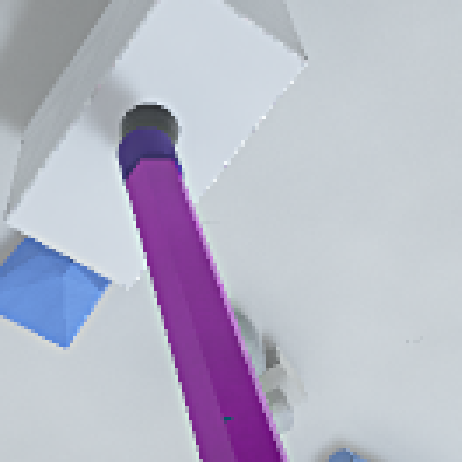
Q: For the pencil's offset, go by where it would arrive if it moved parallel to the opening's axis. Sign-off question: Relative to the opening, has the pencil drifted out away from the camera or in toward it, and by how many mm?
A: Out away from the camera, 1.4 mm
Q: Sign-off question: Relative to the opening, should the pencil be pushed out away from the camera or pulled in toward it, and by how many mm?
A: In toward the camera, 1.4 mm
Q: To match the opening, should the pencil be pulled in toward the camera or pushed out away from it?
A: Pulled in
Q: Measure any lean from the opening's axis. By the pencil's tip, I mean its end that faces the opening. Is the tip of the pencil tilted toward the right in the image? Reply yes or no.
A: no
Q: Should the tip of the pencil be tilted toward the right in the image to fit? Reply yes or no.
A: yes
